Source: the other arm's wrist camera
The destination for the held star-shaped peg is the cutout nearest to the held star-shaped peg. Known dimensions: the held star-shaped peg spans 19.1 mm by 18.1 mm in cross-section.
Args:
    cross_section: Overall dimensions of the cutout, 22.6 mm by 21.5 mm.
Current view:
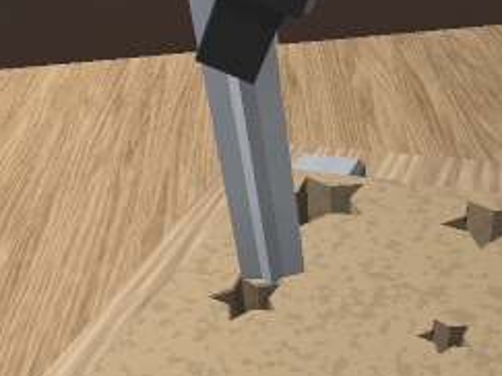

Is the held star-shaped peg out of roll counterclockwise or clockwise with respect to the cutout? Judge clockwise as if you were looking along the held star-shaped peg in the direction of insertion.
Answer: counterclockwise
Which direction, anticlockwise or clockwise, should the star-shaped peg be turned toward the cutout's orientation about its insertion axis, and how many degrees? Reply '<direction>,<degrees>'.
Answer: clockwise,21
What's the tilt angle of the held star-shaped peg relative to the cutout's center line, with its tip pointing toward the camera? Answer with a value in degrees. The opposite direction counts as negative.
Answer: 4
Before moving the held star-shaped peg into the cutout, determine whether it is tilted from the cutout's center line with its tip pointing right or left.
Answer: right
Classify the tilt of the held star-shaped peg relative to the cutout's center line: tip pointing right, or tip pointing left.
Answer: right
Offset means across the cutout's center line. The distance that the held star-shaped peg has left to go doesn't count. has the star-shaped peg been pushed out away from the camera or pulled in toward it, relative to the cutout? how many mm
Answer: pulled in toward the camera, 4.3 mm
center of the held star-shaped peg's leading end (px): [273, 271]
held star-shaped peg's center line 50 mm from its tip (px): [247, 107]
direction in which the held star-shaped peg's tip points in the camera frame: [0.15, 0.81, 0.56]
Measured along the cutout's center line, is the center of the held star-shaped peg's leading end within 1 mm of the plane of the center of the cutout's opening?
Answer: no
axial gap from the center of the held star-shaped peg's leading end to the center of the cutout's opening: 11.3 mm
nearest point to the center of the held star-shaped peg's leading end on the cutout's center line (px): [244, 266]
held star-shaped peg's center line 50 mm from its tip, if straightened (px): [259, 110]
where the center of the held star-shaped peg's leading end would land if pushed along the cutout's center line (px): [276, 301]
